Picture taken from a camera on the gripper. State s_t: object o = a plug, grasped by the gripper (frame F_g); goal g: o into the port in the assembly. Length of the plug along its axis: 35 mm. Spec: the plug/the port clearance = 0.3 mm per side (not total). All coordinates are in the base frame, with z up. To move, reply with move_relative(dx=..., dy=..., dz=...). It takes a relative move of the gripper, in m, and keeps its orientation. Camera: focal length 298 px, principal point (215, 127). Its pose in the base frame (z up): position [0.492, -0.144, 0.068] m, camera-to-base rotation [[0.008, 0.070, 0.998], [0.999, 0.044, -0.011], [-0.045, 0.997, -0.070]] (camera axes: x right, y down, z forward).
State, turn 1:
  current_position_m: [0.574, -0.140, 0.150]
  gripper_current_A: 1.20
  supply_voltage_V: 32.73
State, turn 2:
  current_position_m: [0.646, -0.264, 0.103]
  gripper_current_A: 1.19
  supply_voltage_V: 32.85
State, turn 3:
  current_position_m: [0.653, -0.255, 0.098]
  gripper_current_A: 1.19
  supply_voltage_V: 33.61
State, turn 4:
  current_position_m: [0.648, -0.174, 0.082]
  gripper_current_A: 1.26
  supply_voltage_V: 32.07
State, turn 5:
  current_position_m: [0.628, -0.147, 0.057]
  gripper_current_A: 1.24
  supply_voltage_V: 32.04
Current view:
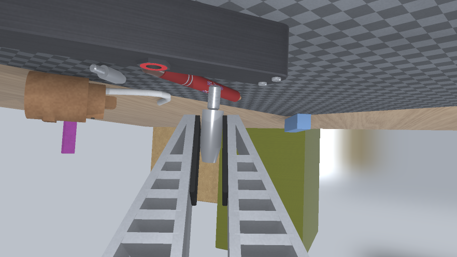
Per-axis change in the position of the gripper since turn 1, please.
[0.054, -0.007, -0.093]

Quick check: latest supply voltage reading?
32.04 V
